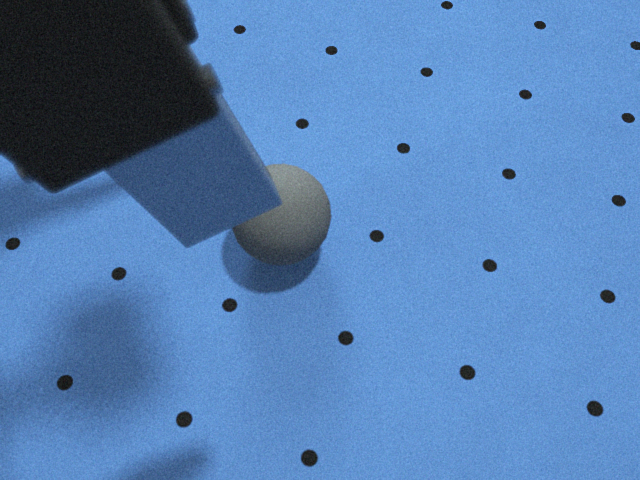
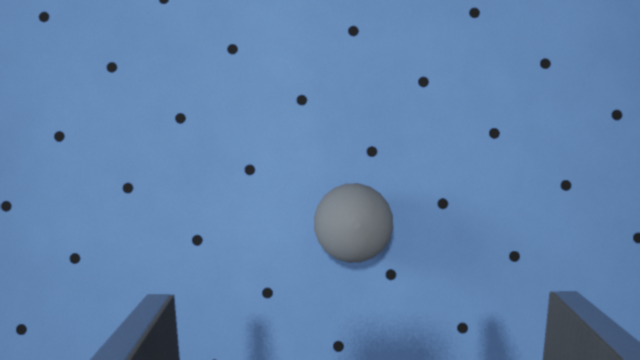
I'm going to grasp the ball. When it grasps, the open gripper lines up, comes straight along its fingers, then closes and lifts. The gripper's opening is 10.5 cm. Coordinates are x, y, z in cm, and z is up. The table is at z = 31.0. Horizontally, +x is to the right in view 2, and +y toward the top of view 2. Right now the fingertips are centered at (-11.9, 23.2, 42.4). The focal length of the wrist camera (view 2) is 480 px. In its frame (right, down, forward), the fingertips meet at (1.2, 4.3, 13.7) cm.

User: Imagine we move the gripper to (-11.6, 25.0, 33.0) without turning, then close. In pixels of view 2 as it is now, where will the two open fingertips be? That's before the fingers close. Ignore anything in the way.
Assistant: (244, 240) and (462, 239)

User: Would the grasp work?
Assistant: Yes.
